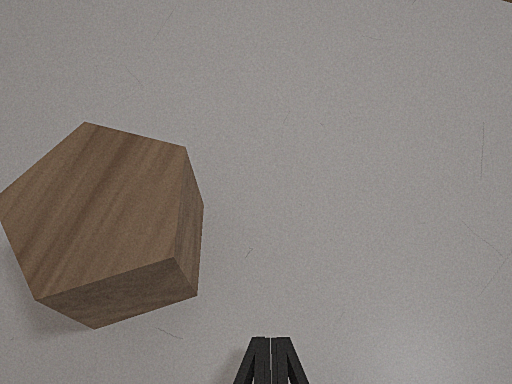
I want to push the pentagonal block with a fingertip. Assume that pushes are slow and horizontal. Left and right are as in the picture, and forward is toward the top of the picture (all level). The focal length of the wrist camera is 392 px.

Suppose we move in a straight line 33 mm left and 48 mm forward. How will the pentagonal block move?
It slides, and turns counterclockwise by about 15° (seen from above).

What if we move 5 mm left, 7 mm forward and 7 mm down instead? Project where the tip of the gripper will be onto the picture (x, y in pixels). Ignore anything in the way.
(256, 329)

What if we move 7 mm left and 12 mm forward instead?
(249, 308)

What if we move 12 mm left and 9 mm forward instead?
(234, 318)
